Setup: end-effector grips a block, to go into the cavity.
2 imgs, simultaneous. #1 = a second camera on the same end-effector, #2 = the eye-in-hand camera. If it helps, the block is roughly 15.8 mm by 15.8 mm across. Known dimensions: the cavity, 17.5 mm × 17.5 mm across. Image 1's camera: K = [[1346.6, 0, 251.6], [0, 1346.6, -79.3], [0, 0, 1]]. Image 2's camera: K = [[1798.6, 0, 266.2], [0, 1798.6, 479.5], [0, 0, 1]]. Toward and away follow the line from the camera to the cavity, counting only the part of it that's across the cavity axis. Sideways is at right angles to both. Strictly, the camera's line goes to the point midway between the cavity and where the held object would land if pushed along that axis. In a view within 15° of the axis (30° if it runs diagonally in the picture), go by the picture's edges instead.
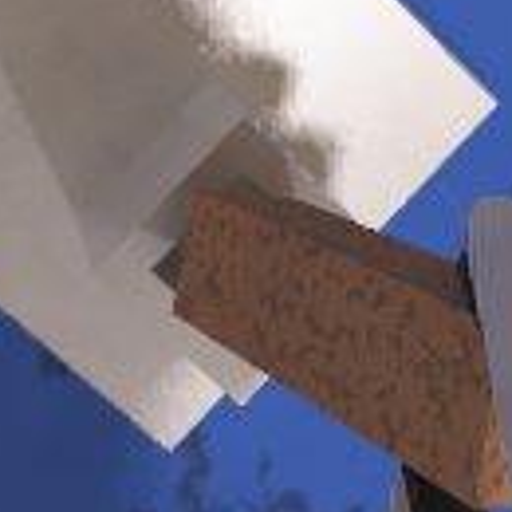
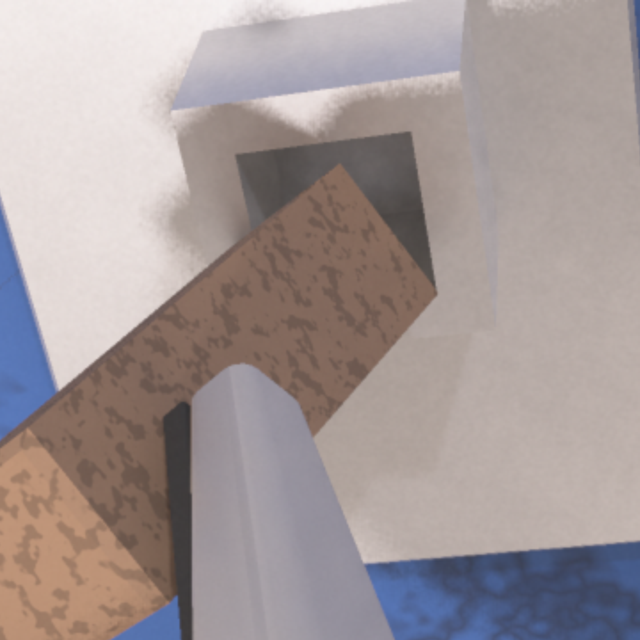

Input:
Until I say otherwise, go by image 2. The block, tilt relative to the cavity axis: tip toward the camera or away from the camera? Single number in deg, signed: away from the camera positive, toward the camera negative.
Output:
3

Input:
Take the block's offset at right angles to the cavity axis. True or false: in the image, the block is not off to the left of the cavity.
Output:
True

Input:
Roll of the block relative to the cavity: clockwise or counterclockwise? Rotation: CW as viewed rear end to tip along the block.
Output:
Counterclockwise

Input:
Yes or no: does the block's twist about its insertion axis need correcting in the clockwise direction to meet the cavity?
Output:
Yes

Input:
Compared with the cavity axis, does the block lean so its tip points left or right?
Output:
Right

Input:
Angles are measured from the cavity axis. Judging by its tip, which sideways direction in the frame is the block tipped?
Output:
Right

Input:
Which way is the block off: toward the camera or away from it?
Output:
Away from the camera, 3.3 mm.

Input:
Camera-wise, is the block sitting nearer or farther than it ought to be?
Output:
farther

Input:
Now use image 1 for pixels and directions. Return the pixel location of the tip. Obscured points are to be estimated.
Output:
(233, 252)

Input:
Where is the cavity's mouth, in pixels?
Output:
(242, 263)

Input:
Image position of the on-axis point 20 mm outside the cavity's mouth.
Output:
(279, 325)

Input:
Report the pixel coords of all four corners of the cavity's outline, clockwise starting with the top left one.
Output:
(243, 173), (332, 257), (242, 352), (150, 270)

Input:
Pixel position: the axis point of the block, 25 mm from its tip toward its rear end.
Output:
(338, 306)

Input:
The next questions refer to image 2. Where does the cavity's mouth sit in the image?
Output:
(337, 223)

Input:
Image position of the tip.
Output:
(335, 267)

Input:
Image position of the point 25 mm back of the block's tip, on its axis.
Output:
(233, 366)

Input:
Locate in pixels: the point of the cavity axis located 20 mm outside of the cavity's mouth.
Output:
(318, 323)

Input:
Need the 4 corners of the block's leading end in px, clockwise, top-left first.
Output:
(245, 247), (342, 173), (428, 287), (328, 355)

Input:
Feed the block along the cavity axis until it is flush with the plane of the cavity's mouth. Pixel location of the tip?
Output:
(338, 253)

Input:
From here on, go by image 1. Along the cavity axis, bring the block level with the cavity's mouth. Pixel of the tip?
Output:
(228, 245)
